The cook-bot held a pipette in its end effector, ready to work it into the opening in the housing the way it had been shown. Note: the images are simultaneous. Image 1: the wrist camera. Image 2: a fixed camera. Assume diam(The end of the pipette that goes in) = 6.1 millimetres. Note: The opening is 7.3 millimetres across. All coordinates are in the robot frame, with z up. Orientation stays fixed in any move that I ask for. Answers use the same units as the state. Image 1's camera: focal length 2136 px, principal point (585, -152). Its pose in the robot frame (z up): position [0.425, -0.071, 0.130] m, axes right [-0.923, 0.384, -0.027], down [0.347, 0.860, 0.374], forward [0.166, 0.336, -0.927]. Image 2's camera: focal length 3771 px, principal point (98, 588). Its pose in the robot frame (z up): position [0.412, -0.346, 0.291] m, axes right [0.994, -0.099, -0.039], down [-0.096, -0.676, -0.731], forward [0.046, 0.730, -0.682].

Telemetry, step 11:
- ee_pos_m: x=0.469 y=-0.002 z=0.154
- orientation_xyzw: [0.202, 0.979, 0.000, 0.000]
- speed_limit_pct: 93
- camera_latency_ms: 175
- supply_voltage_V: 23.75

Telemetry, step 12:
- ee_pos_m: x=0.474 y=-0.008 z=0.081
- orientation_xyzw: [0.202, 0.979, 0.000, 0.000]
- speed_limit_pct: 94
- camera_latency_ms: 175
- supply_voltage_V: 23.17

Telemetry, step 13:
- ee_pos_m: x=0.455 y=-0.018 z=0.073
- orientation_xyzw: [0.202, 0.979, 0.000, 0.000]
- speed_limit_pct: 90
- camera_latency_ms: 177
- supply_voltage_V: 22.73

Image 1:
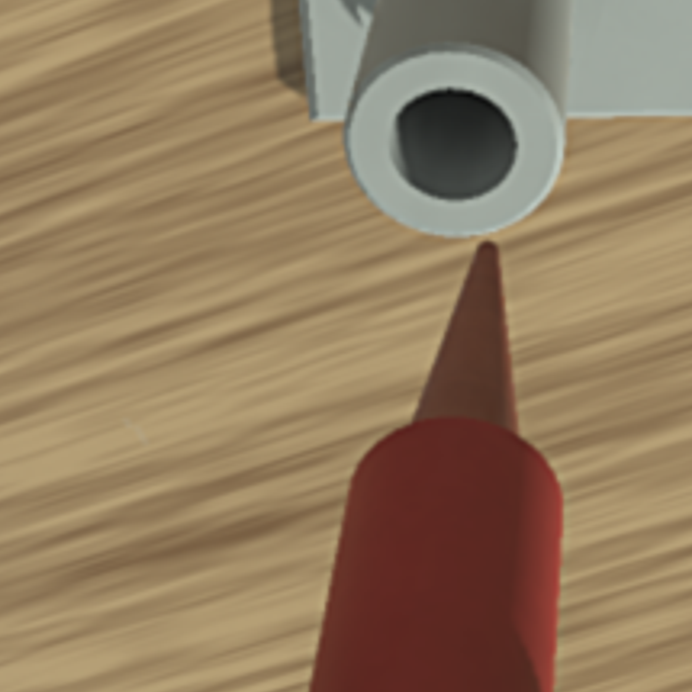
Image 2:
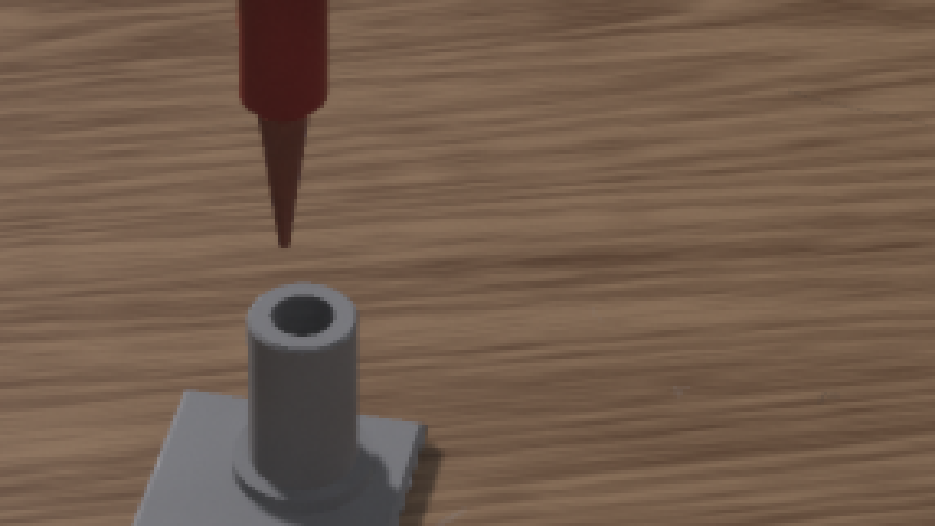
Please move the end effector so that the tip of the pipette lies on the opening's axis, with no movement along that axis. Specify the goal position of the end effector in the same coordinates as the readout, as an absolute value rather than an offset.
x=0.457 y=-0.020 z=0.073

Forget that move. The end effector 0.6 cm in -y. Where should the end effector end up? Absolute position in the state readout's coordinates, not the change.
x=0.455 y=-0.024 z=0.073

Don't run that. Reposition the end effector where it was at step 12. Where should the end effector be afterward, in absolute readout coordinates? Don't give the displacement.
x=0.474 y=-0.008 z=0.081
